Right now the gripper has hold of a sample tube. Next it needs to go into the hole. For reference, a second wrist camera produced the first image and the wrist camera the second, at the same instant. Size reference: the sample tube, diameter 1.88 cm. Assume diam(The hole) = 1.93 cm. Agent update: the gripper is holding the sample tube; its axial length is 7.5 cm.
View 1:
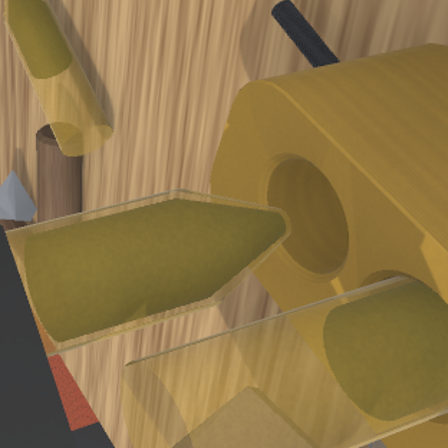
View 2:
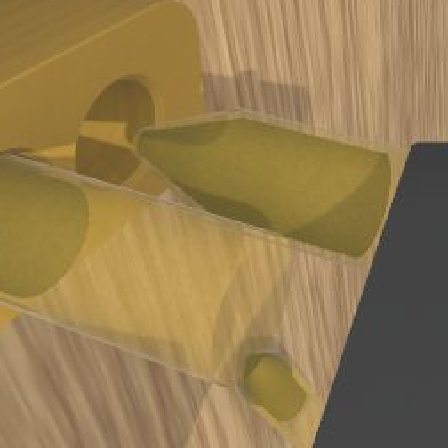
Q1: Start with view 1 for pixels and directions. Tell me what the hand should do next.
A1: It's lined up and straight, so slide it straight in.
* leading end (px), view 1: (281, 222)
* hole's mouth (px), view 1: (299, 217)
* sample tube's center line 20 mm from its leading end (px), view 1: (175, 251)
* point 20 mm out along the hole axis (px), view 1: (195, 246)
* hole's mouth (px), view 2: (123, 136)
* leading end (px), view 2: (140, 141)
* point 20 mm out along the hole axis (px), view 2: (224, 164)
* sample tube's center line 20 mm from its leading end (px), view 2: (243, 170)
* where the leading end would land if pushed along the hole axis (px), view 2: (123, 136)
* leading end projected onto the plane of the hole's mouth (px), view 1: (299, 217)
